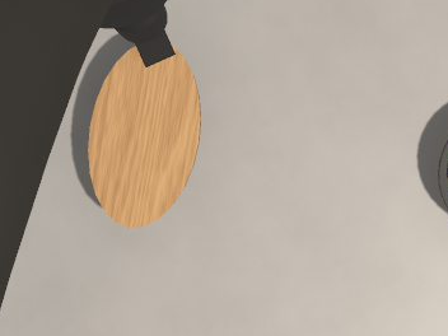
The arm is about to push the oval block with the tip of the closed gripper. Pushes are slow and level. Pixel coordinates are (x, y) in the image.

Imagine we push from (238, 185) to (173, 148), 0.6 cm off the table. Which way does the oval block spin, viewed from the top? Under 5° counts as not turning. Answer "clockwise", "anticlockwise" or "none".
none
